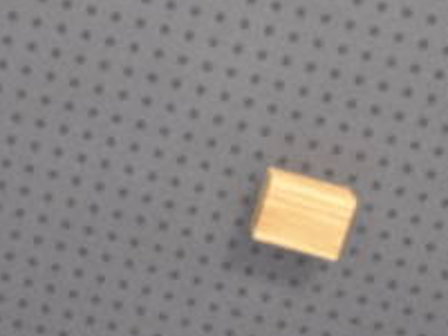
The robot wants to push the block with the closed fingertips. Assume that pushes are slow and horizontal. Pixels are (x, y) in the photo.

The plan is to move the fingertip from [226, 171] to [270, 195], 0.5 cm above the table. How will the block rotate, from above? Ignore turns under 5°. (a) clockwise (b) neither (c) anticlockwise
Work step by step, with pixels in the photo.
In the photo, it goes mostly right.
The center of mass is at [301, 213].
The push's line passes through the center of mass.
Pushing right, through the center of mass, slides it with almost no turn.
Answer: b
